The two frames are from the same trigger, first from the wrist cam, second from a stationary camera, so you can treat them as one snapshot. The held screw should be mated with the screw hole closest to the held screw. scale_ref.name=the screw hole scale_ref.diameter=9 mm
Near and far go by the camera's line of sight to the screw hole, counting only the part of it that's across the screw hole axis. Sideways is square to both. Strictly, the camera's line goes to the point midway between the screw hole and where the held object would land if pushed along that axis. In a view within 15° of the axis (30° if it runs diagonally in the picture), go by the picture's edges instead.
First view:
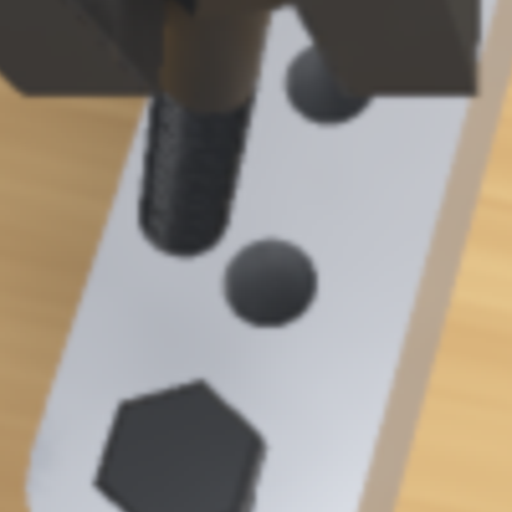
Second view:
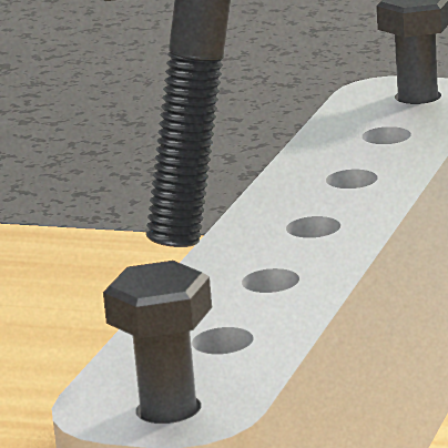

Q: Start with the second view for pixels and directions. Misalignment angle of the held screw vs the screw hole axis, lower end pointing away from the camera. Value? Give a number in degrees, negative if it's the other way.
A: -5

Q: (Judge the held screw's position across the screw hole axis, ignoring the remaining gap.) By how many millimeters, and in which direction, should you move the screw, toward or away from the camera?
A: 2 mm toward the camera

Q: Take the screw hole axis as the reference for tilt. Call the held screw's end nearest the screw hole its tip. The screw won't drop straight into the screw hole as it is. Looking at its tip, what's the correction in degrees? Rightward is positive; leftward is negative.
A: +12°

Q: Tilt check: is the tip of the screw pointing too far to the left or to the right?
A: left
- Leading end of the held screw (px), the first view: (183, 219)
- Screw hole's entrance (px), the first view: (270, 283)
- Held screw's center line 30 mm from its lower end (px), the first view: (209, 55)
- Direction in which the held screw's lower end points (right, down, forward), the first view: [-0.28, 0.40, 0.87]
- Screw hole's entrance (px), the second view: (222, 340)
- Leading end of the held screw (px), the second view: (172, 239)
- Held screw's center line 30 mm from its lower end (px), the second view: (197, 39)
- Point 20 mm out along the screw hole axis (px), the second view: (211, 215)
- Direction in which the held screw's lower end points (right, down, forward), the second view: [-0.16, 0.95, 0.25]
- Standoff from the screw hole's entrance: 1.6 cm
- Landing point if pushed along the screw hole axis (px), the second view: (182, 337)
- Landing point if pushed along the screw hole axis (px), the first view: (205, 269)

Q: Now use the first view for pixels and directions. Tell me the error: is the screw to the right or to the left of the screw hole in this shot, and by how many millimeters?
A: To the left, 5 millimeters
